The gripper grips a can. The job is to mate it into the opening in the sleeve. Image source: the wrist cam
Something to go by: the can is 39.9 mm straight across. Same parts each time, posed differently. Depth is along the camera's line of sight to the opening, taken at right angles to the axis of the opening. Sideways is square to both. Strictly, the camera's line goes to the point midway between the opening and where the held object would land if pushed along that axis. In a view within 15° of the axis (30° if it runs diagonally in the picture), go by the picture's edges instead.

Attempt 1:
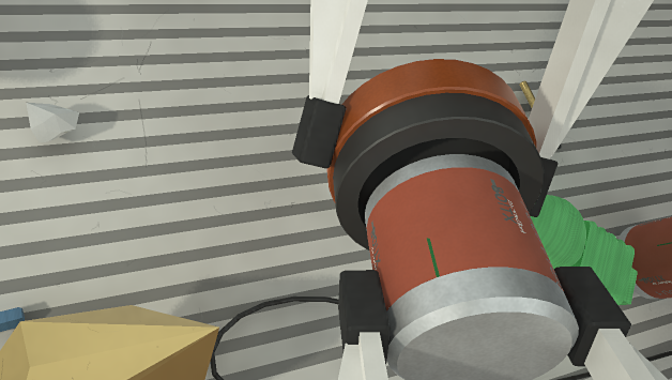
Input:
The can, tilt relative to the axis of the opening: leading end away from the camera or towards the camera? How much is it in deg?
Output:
Towards, 1 degree
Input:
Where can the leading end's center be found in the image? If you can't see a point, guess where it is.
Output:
[437, 204]
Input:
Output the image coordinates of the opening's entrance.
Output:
[437, 199]
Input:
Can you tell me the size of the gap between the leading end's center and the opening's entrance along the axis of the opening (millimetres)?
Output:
1 mm

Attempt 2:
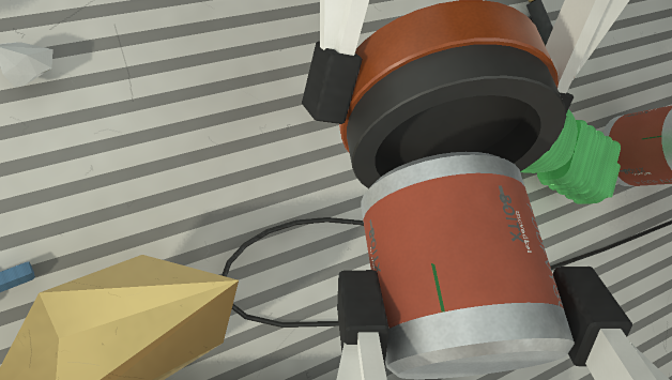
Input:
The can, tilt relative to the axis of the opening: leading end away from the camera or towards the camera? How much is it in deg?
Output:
Towards, 4 degrees
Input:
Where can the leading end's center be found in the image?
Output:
[437, 187]
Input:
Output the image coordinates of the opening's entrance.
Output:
[455, 149]
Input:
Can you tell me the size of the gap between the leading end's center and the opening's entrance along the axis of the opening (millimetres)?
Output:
10 mm

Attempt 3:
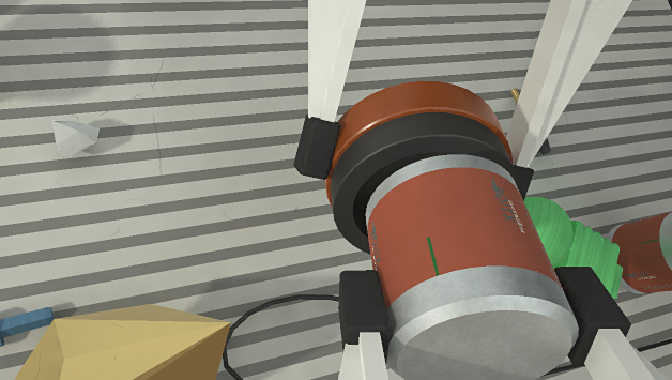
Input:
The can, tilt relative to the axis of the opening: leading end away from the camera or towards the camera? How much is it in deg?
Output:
0 degrees
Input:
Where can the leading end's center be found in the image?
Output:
[438, 205]
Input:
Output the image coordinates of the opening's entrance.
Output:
[423, 205]
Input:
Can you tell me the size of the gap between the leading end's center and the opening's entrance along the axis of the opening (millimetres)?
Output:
12 mm

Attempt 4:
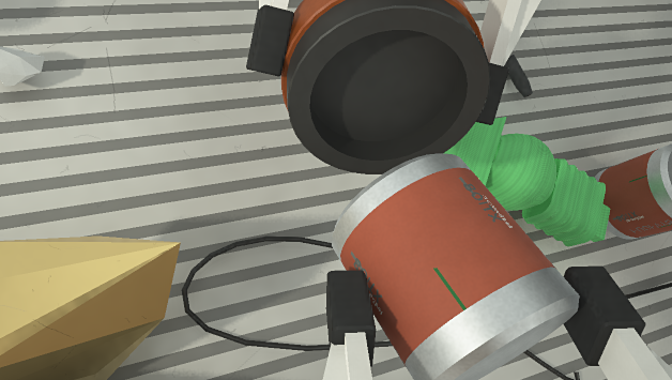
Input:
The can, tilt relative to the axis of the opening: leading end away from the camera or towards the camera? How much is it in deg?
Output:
Towards, 18 degrees
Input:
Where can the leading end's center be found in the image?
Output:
[394, 202]
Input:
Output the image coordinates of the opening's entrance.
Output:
[387, 101]
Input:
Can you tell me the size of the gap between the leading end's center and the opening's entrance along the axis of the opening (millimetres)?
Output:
25 mm

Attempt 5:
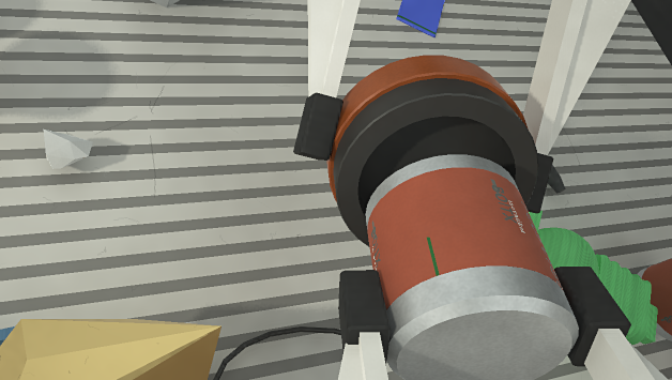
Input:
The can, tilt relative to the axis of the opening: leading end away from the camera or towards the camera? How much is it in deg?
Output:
Towards, 10 degrees
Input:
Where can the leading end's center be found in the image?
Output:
[438, 205]
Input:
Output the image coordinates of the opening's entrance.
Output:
[435, 186]
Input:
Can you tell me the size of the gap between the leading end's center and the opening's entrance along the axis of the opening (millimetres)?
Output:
5 mm

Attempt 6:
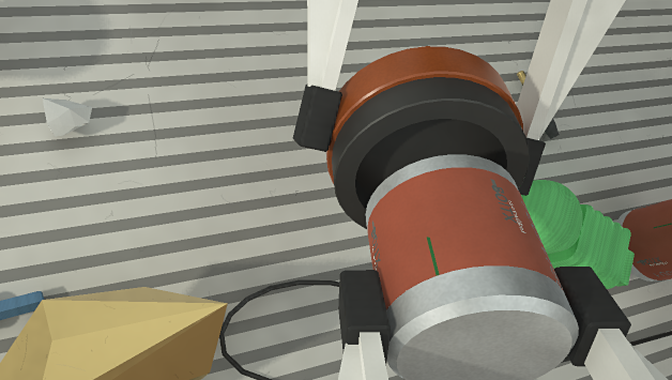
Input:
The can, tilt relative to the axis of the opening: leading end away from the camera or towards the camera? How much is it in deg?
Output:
0 degrees
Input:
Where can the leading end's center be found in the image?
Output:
[438, 205]
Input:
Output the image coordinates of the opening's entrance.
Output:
[429, 178]
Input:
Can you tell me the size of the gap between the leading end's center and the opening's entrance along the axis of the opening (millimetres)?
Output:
12 mm

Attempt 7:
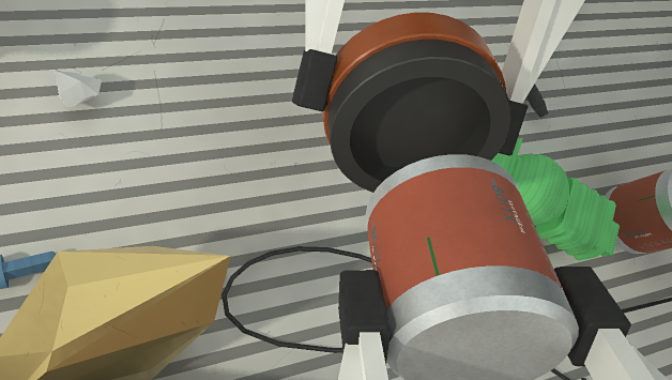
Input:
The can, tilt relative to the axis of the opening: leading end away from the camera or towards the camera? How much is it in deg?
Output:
0 degrees
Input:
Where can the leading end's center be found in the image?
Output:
[438, 205]
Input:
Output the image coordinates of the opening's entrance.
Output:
[419, 136]
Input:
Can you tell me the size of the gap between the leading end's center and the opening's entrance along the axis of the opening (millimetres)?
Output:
29 mm

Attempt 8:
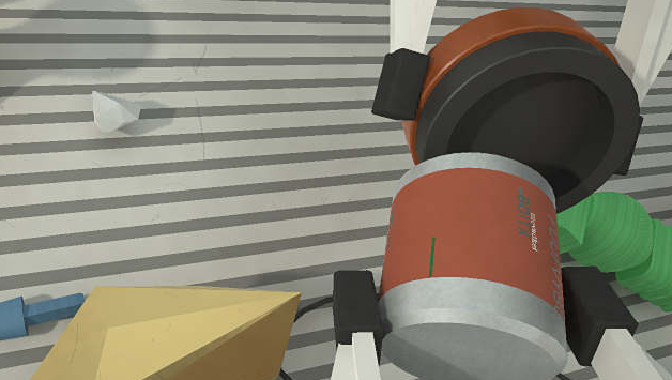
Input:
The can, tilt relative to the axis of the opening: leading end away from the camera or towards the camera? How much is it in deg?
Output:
Towards, 5 degrees
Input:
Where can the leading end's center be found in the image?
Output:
[470, 198]
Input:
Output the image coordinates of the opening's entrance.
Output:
[528, 147]
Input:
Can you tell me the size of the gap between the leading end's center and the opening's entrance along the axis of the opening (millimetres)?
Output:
8 mm
